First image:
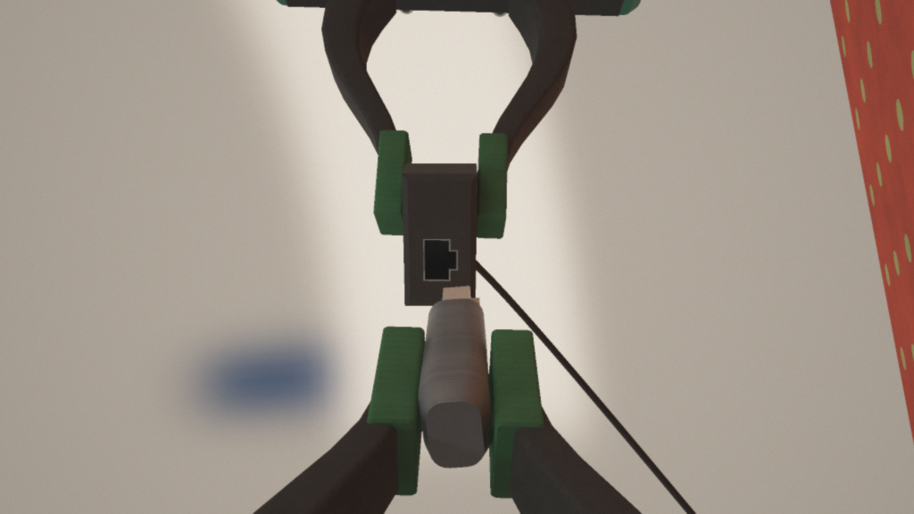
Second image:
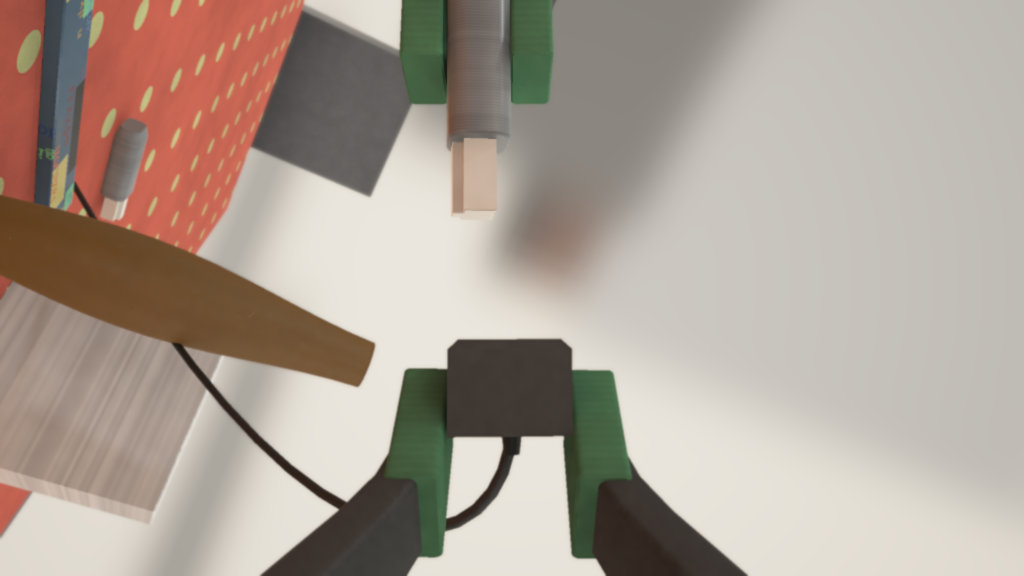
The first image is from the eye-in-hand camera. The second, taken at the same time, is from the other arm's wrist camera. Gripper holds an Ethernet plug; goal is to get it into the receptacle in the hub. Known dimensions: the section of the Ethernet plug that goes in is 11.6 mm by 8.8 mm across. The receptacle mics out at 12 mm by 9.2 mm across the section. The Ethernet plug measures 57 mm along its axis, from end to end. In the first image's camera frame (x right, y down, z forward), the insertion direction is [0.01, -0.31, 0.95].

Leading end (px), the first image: (458, 307)
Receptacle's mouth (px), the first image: (436, 260)
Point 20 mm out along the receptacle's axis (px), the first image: (433, 285)
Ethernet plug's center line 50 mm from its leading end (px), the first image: (455, 414)
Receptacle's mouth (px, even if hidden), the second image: (511, 340)
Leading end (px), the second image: (478, 215)
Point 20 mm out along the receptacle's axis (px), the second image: (510, 241)
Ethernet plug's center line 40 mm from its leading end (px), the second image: (477, 29)
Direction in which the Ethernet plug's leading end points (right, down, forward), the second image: [0.01, 1.00, -0.09]
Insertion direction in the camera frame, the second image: [0.01, 1.00, -0.09]
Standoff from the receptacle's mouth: 26.0 mm
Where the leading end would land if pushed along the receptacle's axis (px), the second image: (478, 341)
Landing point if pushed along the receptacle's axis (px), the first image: (459, 272)
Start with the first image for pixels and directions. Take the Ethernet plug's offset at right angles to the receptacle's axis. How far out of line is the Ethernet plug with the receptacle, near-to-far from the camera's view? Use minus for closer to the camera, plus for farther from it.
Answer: +3.3 mm
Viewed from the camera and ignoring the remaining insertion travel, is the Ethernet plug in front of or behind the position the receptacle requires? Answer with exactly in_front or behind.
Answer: behind
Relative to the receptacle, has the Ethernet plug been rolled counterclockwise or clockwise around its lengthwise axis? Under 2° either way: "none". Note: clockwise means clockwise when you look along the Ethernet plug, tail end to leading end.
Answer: Counterclockwise
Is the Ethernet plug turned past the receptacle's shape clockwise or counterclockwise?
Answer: counterclockwise
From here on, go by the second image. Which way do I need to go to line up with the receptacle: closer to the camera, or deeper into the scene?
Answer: Closer to the camera.
